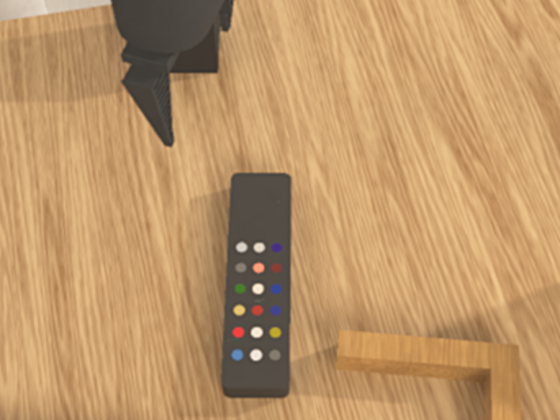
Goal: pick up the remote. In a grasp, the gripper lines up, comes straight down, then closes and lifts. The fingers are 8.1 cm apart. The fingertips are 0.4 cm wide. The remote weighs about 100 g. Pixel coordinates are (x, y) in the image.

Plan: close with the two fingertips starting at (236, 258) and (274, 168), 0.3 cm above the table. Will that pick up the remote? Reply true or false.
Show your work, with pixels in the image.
Way in: a finger hits the remote at (232, 250).
Answer: false
